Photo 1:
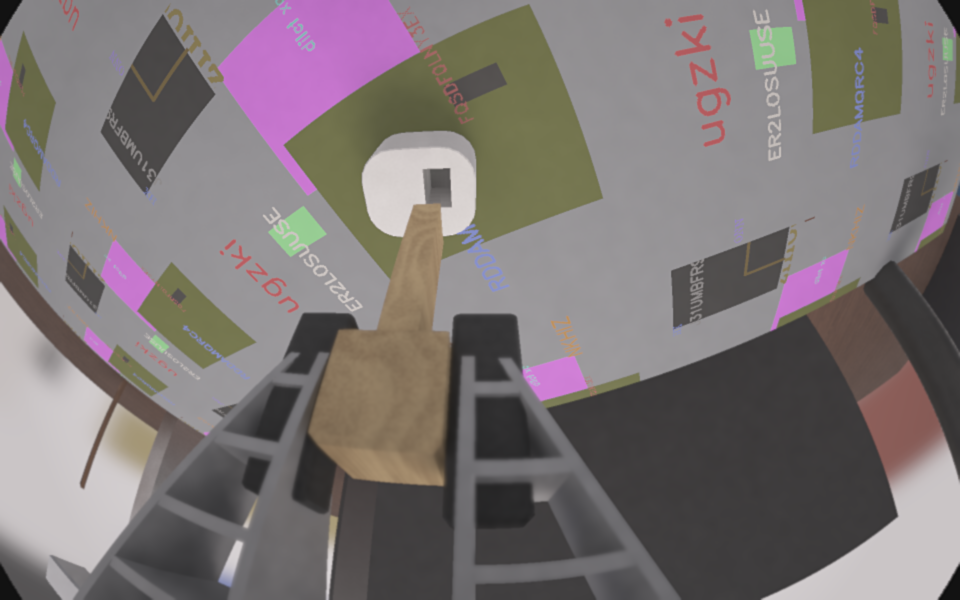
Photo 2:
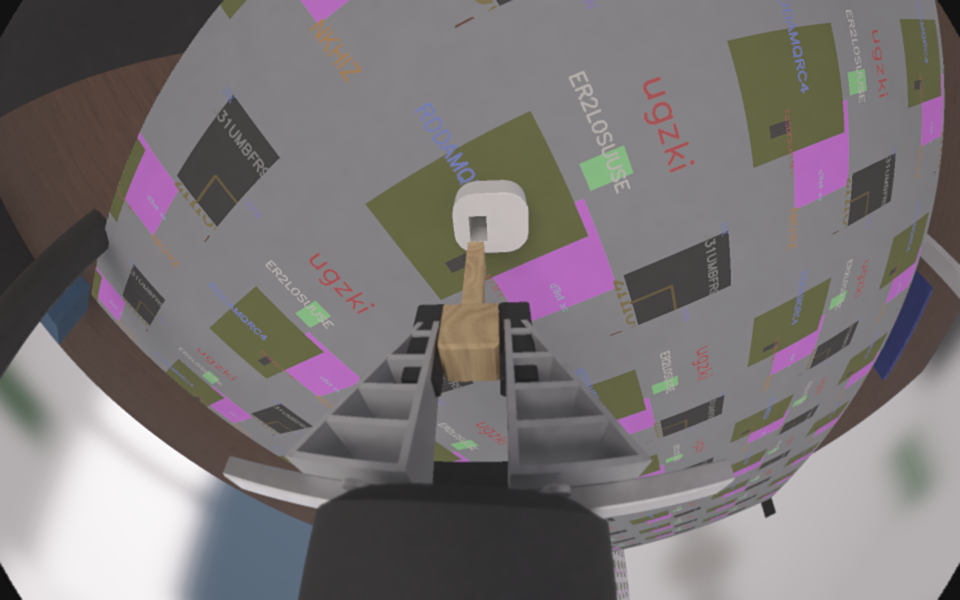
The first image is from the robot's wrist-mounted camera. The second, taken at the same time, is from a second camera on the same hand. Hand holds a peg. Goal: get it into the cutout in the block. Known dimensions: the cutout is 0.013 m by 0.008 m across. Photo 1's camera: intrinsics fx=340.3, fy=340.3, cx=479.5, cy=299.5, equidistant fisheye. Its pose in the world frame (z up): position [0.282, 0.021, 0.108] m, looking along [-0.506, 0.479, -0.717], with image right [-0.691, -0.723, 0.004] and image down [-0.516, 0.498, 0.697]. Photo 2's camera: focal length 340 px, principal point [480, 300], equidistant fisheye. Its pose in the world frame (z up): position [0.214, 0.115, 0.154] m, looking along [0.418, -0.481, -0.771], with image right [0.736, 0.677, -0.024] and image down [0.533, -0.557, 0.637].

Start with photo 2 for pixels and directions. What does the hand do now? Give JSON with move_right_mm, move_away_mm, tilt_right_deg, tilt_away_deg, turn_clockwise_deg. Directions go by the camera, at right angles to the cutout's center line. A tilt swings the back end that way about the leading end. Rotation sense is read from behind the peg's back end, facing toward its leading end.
{"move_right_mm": 0.0, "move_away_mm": -0.4, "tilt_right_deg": 0, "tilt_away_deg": 0, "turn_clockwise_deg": 0}

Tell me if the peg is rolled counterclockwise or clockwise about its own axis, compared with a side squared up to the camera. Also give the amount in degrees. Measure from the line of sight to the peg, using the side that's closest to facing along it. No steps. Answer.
Counterclockwise, 7 degrees
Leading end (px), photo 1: [428, 224]
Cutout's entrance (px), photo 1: [437, 188]
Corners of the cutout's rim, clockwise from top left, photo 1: [422, 168], [450, 168], [452, 207], [425, 207]
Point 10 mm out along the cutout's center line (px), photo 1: [433, 204]
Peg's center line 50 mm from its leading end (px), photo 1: [392, 419]
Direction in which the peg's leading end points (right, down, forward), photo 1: [0.00, -0.70, 0.72]
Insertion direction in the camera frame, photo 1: [0.00, -0.70, 0.72]
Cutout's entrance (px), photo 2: [478, 228]
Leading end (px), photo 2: [476, 253]
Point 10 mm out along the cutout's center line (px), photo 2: [477, 239]
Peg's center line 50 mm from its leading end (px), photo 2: [471, 346]
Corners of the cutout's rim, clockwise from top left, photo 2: [468, 216], [486, 215], [487, 240], [470, 241]
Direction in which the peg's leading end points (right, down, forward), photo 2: [0.02, -0.64, 0.77]
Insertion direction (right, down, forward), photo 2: [0.02, -0.64, 0.77]
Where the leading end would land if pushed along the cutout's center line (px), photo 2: [478, 229]
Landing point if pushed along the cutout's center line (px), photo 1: [437, 187]
